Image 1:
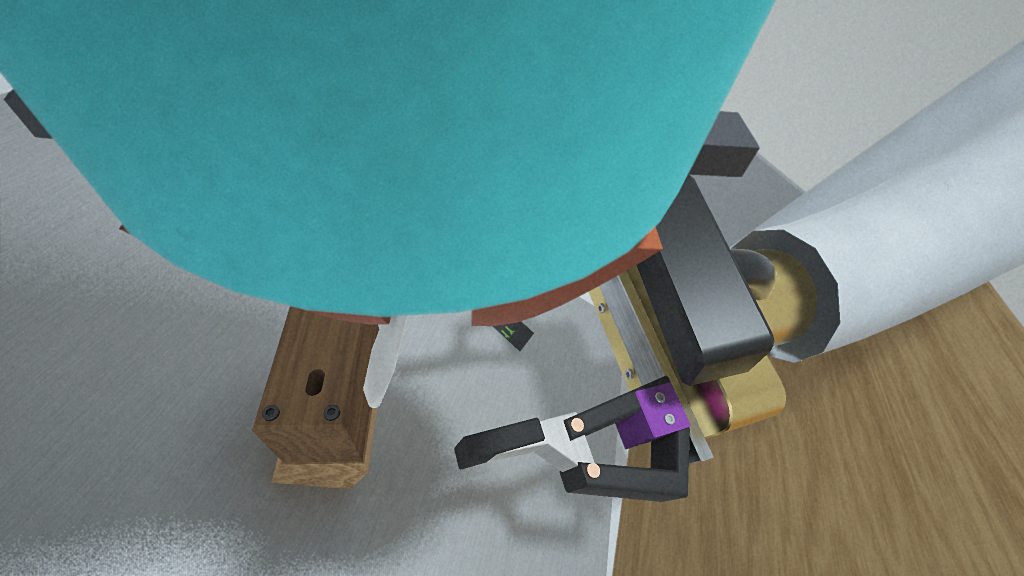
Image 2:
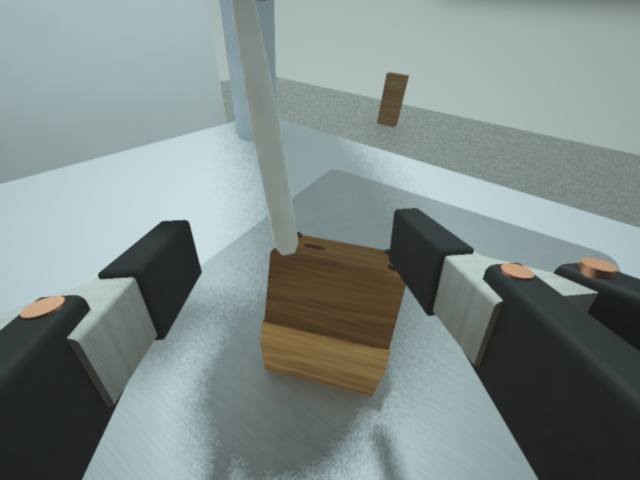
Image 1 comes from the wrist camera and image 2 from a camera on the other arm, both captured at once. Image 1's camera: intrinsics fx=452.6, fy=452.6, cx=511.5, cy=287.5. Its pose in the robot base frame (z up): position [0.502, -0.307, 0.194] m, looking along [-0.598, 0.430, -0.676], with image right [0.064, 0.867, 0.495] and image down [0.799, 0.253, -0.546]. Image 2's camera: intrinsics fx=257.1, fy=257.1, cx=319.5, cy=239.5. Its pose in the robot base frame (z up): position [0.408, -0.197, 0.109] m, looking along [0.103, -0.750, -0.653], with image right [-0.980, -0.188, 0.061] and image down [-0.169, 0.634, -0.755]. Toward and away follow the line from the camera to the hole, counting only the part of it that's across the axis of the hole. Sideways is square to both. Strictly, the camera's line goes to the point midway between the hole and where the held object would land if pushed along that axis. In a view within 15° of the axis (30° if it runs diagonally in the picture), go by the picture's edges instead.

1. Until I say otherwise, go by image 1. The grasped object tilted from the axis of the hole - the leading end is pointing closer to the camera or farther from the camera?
farther
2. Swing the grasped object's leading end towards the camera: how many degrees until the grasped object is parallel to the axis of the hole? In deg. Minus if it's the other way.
+16.4
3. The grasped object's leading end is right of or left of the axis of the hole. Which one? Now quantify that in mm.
15.5 mm right
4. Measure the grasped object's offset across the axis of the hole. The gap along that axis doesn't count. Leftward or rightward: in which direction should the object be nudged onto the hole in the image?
Leftward
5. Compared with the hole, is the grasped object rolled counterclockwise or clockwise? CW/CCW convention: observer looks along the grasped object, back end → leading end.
counterclockwise
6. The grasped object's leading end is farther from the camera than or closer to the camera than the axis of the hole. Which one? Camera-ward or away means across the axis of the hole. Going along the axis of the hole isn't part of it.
closer
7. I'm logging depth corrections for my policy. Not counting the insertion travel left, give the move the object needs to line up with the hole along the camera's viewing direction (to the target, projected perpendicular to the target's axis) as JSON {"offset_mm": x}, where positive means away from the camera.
{"offset_mm": 17.4}
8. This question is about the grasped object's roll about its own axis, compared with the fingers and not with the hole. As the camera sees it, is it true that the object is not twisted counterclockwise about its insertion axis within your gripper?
No
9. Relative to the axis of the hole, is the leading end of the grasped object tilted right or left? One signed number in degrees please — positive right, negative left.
-5.5
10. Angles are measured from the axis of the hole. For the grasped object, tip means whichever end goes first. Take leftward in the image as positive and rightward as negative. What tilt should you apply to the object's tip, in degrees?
-5.5°
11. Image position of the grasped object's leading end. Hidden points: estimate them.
(371, 397)
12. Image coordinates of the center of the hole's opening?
(315, 382)
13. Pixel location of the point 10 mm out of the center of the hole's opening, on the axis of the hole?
(308, 369)
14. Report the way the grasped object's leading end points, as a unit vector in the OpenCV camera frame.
[-0.33, 0.42, 0.85]
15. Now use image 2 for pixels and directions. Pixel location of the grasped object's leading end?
(288, 252)
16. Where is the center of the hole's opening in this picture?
(314, 247)
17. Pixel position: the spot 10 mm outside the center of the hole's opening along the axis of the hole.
(317, 227)
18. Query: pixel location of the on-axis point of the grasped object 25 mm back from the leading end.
(277, 194)
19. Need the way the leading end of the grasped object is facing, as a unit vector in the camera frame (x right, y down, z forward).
[0.09, 0.88, 0.47]
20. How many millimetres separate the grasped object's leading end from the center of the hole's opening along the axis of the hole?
3.0 mm
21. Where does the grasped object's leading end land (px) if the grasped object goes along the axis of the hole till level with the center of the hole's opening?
(287, 259)
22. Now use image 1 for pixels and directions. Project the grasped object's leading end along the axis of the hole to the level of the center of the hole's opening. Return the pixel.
(372, 400)
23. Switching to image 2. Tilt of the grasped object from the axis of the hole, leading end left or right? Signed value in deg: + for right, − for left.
+13.5
